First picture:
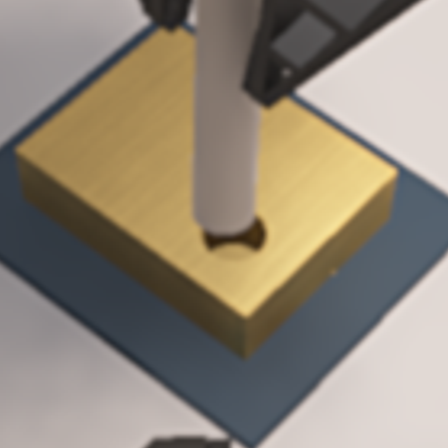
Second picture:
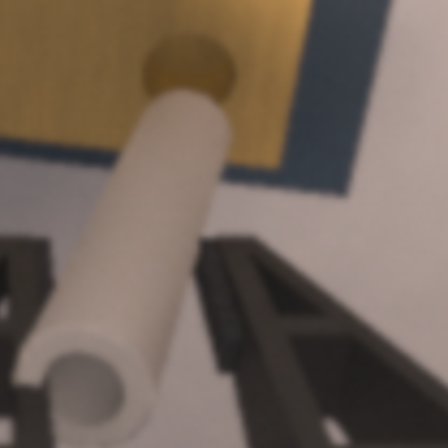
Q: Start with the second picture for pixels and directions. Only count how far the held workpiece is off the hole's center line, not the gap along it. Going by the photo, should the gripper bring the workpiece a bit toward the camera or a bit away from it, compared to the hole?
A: A bit toward the camera, 3 mm.

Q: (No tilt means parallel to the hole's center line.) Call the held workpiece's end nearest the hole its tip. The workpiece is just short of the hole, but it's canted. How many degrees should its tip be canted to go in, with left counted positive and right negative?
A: +6.2°

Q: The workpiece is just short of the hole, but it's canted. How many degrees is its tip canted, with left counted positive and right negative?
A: -6.2°

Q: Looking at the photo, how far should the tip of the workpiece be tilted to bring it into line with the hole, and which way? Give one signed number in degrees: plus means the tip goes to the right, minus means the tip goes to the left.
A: -6.2°

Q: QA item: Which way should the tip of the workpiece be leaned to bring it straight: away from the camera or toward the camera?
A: The tip should be leaned 10.6° toward the camera.

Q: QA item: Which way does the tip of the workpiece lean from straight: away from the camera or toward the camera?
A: The tip leans 10.6° away from the camera.

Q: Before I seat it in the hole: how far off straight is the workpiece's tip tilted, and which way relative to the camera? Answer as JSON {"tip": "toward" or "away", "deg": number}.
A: {"tip": "away", "deg": 10.6}
